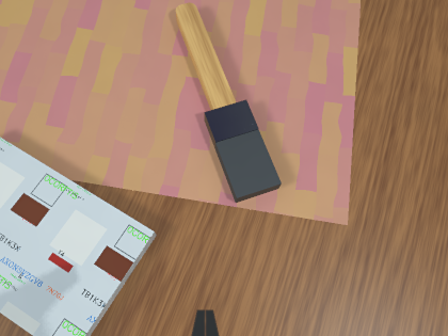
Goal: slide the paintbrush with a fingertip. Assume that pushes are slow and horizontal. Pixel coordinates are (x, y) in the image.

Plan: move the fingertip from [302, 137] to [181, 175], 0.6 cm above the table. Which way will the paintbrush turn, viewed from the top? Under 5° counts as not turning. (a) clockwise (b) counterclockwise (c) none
a

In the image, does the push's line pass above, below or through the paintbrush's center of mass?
Below it

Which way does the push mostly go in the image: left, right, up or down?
left
